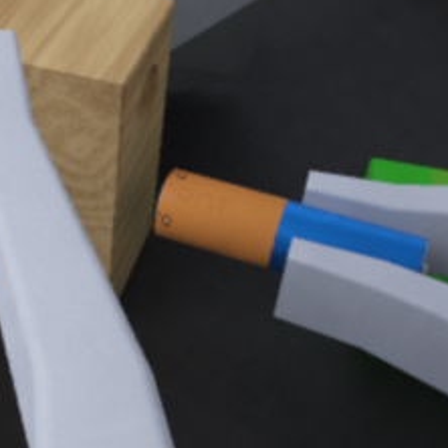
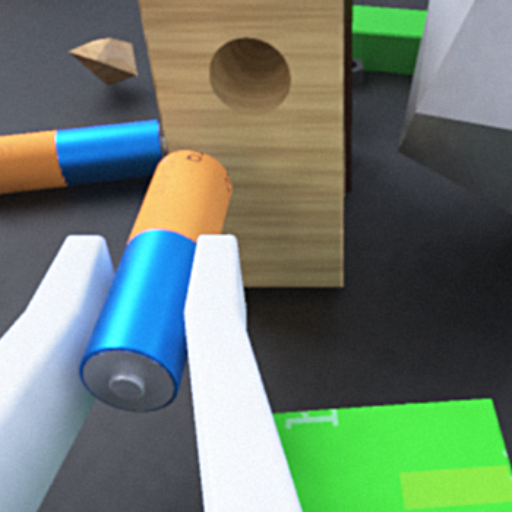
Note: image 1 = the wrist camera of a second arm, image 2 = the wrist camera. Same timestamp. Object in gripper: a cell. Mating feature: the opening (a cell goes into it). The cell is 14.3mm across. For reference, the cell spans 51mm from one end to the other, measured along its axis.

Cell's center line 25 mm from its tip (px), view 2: (165, 268)
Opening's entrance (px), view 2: (250, 77)
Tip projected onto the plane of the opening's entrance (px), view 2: (200, 157)
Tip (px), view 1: (164, 201)
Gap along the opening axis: 8 mm
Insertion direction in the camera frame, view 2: [0.01, -0.72, 0.69]
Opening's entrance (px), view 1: (147, 98)
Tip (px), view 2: (194, 182)
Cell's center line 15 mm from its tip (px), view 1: (235, 222)
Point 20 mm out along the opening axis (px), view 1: (243, 120)
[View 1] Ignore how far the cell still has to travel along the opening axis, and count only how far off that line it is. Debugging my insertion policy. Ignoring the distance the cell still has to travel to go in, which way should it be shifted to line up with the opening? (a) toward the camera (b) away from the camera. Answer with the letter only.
a
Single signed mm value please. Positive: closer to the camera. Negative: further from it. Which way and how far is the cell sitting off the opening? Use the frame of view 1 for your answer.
-2
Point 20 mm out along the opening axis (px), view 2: (238, 137)
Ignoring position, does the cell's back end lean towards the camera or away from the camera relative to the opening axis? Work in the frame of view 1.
Towards
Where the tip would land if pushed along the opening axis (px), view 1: (126, 191)
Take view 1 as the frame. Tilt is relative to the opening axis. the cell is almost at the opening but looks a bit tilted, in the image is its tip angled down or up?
its tip is angled up.
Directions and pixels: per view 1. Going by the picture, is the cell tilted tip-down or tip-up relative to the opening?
tip-up
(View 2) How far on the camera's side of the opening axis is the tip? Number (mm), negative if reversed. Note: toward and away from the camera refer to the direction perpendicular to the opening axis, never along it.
-19
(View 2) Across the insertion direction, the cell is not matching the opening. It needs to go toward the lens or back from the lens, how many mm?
Toward the lens, 19 mm.
